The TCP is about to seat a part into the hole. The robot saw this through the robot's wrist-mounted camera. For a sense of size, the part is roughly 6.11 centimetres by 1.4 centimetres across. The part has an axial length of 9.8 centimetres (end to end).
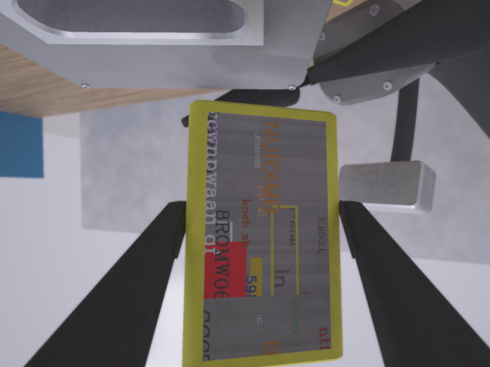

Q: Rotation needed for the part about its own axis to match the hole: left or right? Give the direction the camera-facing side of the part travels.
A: Left
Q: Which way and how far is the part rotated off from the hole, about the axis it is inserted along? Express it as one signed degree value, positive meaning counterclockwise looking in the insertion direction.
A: -12°
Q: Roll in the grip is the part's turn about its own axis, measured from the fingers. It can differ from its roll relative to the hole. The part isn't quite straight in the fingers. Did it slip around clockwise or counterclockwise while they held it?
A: It slipped around clockwise, 12 degrees.
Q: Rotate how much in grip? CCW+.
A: +12°
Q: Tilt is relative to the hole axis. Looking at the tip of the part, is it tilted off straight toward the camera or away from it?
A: Away
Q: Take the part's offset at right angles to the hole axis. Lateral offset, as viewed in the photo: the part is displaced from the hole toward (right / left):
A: Right
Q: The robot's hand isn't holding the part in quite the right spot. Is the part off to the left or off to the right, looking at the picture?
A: It's off to the right.
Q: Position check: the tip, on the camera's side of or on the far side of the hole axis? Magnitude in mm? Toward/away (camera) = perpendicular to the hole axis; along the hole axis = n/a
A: 23.4 mm to the far side
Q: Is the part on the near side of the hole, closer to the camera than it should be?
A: No
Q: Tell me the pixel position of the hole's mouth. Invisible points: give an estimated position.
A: [137, 20]
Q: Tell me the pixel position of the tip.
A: [265, 111]
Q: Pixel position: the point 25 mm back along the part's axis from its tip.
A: [265, 170]
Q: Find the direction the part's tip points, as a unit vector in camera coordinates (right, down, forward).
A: [0.00, -0.99, 0.11]
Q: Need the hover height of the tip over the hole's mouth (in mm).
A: 18.6
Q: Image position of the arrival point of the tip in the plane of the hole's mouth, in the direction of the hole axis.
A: [265, 66]
